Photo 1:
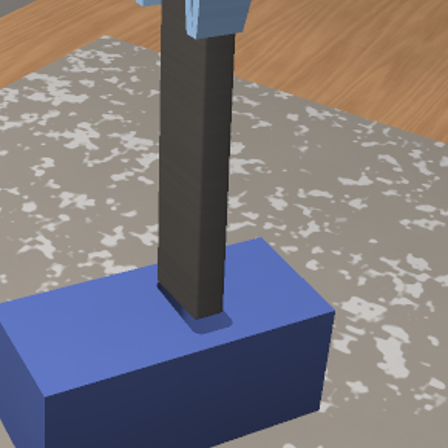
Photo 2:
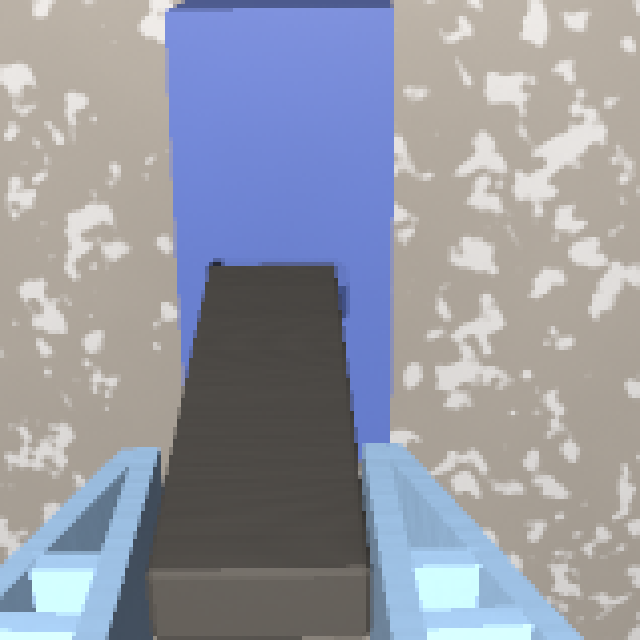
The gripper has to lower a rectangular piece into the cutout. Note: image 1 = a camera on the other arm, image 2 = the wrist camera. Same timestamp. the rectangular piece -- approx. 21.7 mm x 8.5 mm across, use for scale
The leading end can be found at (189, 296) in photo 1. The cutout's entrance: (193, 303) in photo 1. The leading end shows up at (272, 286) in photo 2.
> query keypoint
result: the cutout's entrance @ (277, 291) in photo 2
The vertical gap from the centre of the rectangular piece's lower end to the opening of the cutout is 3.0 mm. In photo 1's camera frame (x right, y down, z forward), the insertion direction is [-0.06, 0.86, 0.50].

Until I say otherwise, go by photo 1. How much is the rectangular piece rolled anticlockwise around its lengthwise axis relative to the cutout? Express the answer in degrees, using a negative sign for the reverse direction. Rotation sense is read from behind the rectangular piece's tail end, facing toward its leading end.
0
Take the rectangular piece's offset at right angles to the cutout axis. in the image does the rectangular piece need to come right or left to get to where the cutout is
right
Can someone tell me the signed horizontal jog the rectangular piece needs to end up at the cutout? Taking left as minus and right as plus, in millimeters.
+1.3 mm
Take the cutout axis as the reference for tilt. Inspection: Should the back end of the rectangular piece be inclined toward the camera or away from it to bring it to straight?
The back end should be inclined 4° toward the camera.
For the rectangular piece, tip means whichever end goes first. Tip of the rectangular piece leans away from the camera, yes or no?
No
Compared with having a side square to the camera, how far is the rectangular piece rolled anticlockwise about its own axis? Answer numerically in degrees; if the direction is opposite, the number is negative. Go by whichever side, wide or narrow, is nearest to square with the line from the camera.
29
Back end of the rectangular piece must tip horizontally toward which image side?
Right
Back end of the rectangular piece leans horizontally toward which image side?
Left
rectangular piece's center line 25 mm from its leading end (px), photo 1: (191, 212)
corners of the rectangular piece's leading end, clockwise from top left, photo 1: (159, 281), (183, 275), (220, 312), (195, 319)
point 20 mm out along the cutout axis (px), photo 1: (198, 240)
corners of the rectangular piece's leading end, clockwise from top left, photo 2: (212, 268), (332, 265), (332, 305), (214, 307)
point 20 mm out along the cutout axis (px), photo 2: (265, 332)
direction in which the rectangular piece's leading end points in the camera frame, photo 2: [0.00, -0.34, 0.94]
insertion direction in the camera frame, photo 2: [0.09, -0.34, 0.94]
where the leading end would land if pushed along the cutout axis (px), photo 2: (274, 281)
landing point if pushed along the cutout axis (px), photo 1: (188, 306)
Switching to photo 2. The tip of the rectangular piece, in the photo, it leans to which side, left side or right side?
left
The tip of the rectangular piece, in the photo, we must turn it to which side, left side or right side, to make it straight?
right
